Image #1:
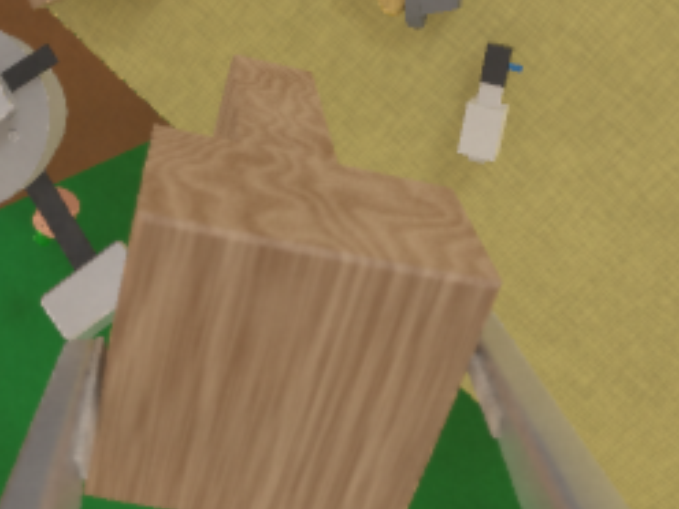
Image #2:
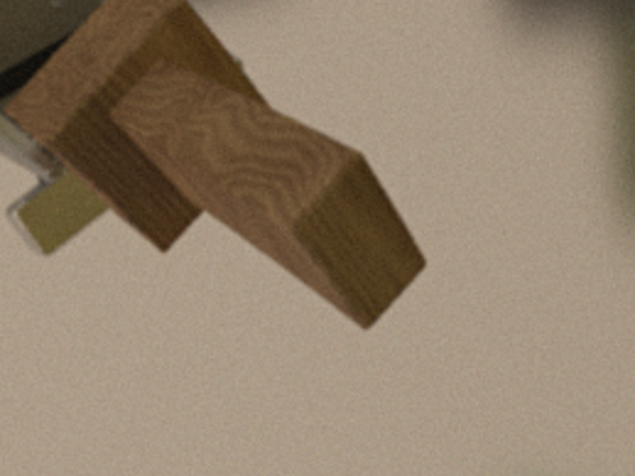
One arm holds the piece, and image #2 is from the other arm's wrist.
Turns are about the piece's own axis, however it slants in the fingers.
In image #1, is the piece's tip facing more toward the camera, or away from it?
Away

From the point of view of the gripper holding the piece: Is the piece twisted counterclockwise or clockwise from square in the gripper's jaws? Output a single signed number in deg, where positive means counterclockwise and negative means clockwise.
-19

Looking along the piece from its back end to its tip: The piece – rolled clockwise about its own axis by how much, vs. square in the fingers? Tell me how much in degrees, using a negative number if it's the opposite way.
19
